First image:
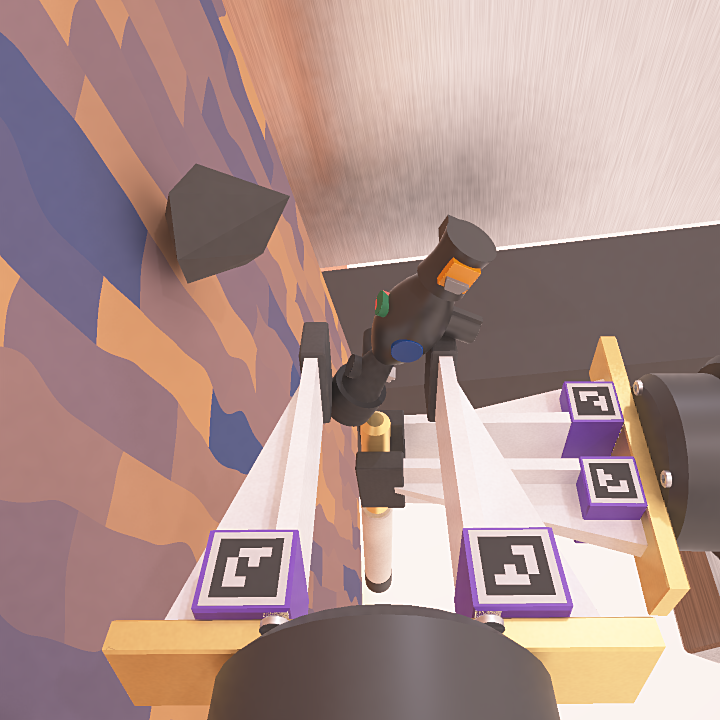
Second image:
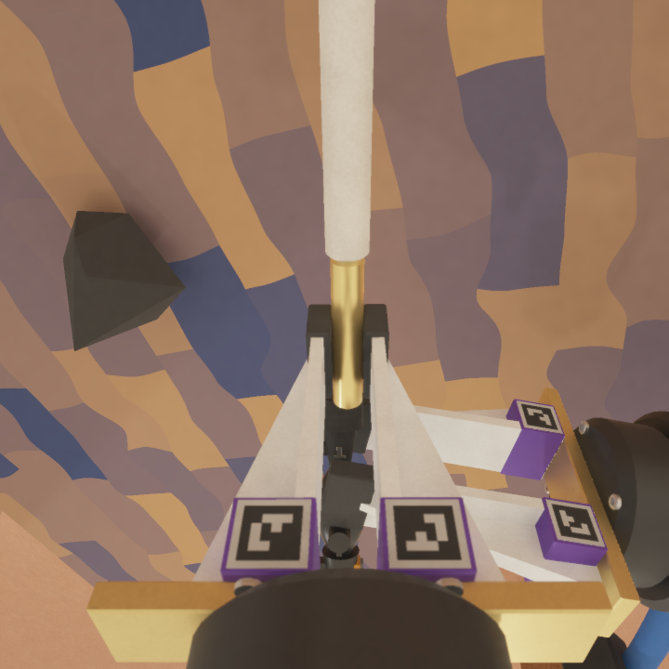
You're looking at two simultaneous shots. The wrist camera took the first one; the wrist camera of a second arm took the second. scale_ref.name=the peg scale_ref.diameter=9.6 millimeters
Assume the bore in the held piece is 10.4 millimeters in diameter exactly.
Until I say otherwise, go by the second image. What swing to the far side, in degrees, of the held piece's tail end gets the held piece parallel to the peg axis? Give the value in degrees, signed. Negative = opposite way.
27

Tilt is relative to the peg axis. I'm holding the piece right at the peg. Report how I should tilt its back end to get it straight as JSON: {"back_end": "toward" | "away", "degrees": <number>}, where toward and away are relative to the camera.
{"back_end": "away", "degrees": 27}

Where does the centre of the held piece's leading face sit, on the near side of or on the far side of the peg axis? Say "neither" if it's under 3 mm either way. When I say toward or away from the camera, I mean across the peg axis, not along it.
Far side
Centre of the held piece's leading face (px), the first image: (346, 404)
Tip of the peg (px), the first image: (375, 419)
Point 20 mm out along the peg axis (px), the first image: (374, 378)
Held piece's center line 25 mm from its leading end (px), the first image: (382, 357)
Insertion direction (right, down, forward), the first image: [0.02, 0.66, 0.75]
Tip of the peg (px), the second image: (347, 403)
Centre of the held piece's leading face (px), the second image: (339, 394)
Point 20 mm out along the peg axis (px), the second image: (347, 446)
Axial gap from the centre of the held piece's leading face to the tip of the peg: 4 mm
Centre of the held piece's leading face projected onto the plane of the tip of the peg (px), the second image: (339, 386)
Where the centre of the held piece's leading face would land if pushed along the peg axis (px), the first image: (347, 411)

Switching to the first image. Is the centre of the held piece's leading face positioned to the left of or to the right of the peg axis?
Left

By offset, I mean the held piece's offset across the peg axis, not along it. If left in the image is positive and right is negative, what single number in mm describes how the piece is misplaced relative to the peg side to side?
+9 mm

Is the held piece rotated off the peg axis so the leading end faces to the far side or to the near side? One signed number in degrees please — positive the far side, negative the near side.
3

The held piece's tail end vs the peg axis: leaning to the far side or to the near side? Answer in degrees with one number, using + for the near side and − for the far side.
3
